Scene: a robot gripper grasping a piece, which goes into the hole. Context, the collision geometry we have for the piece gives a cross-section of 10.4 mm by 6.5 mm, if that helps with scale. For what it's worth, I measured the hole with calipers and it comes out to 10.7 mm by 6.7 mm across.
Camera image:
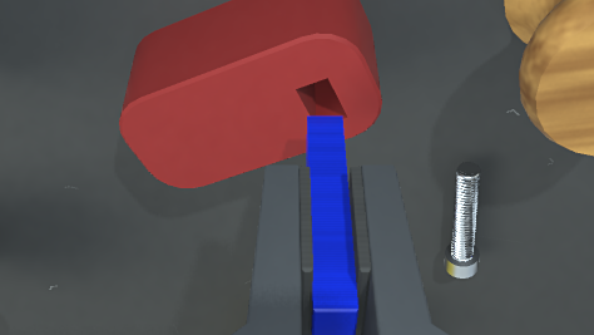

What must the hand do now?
Twist the piece 24 degrees counterclockwise, as seen from its back end. Then slide it straight in.
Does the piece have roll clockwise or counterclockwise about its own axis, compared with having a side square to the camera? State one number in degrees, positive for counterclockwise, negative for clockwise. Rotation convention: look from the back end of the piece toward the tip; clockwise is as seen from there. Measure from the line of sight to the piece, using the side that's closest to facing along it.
-4
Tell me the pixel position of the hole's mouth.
x=322, y=103
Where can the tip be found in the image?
x=323, y=136
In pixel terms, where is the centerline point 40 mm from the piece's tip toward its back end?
x=333, y=311
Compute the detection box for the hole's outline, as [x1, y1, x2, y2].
[295, 77, 347, 127]
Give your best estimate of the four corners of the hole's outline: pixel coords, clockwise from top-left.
x=295, y=89, x=327, y=77, x=347, y=117, x=316, y=127
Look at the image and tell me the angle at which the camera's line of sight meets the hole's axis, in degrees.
39 degrees
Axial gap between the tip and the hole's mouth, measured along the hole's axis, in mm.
9.8 mm
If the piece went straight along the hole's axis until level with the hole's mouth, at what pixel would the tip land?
x=322, y=103
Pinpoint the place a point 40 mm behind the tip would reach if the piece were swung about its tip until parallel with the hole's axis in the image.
x=333, y=311
